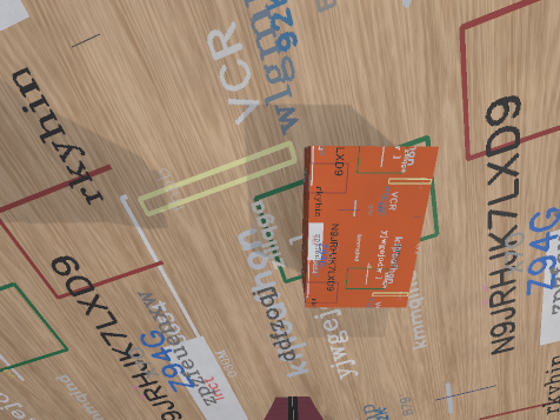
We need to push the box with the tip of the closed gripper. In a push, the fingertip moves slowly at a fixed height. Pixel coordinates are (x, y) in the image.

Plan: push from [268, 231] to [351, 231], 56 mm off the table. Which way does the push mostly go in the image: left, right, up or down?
right

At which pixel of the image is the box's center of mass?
[353, 225]

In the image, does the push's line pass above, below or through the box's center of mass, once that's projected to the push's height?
Through it

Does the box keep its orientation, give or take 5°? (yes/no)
yes
